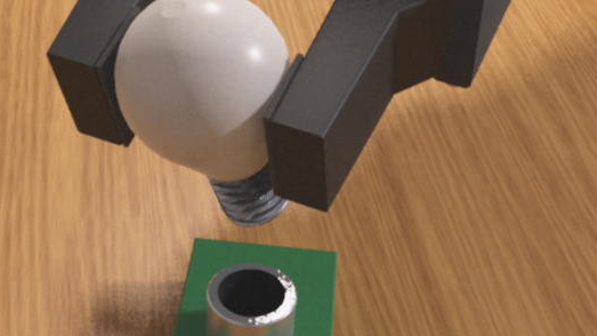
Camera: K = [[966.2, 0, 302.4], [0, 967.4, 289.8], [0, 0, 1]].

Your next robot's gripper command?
Swing the held light bulb's tail end 19 degrees to the right and 8 degrees away from the viewer, pivoting on its bottom. Then push it straight in.
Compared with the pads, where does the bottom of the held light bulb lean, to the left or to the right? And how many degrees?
Right, 14 degrees
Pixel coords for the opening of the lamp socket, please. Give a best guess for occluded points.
[251, 292]
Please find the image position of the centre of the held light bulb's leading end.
[257, 202]
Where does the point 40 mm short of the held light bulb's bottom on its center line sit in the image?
[188, 42]
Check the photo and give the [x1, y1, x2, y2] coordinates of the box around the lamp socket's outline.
[217, 268, 285, 317]
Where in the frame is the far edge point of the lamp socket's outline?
[253, 269]
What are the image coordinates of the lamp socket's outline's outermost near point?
[250, 317]
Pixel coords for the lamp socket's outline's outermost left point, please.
[217, 290]
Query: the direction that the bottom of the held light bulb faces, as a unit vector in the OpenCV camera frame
[0.25, 0.59, 0.77]
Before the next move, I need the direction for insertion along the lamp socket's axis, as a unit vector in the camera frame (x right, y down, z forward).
[-0.07, 0.71, 0.70]
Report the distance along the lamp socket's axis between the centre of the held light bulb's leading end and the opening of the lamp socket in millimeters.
25 mm
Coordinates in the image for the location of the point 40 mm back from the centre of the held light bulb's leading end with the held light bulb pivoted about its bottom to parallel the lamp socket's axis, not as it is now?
[267, 17]
